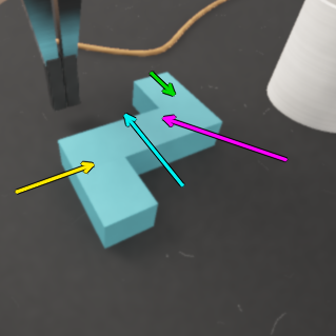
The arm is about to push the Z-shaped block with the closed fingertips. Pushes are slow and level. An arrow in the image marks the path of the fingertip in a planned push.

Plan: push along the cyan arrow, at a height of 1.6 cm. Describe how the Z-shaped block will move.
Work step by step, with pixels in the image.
The push goes from (182, 185) to (125, 115).
In the image, it goes mostly up.
The center of mass is at (142, 142). Projected to the push's height, it's at (142, 136).
The push's line passes through the center of mass.
Pushing up, through the center of mass, slides it with almost no turn.
Answer: It slides along with almost no turn.
